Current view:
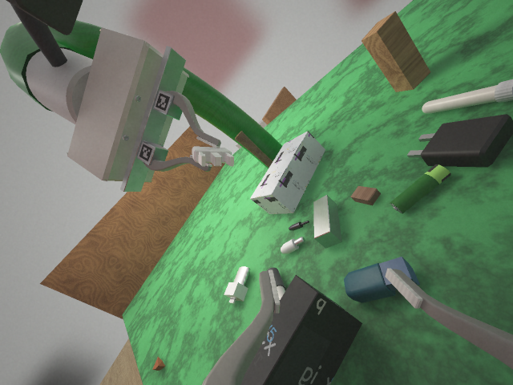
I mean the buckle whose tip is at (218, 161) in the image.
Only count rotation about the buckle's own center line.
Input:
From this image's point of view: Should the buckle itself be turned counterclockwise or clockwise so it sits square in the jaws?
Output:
Clockwise
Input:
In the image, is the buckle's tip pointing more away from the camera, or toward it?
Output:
Toward
